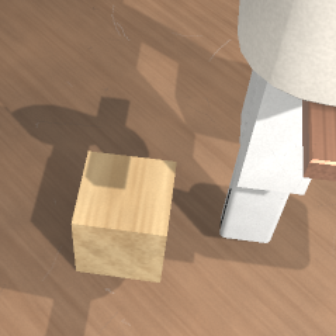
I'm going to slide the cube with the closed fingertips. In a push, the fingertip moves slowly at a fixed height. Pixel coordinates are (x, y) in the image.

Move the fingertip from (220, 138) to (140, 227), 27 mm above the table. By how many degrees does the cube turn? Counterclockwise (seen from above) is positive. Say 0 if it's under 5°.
-46
